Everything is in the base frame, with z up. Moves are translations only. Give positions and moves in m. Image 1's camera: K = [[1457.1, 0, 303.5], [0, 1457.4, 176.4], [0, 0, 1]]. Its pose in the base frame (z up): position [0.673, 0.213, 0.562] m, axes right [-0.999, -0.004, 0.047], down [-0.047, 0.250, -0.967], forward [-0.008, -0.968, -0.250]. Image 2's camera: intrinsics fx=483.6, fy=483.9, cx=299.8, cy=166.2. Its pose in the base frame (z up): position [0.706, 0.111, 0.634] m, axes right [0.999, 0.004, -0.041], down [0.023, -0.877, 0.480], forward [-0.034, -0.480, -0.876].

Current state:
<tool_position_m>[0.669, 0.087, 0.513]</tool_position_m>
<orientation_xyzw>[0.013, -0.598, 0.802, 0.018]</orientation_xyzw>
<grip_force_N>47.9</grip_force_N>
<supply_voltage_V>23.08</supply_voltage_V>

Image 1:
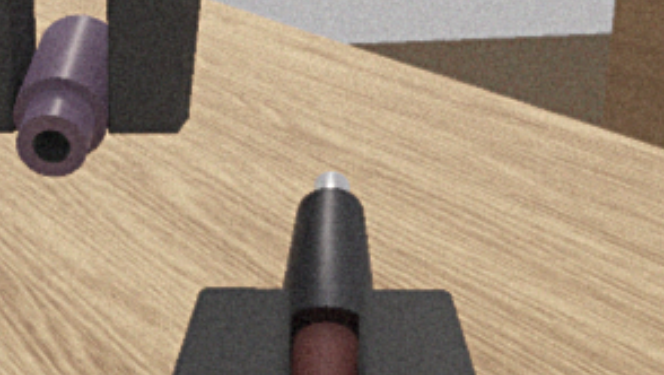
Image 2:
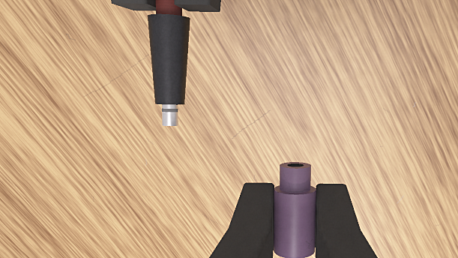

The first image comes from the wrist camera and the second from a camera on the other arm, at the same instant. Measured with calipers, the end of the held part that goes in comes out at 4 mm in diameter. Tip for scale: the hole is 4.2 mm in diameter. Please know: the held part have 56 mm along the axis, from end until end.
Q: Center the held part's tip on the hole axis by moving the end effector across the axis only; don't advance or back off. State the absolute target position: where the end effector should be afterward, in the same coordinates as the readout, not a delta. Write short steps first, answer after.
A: Now at [0.669, 0.087, 0.513]
Move by [0.032, -0.001, -0.003]
x: 0.669 + 0.032 = 0.701
y: 0.087 - 0.001 = 0.086
z: 0.513 - 0.003 = 0.510
Answer: [0.701, 0.086, 0.510]
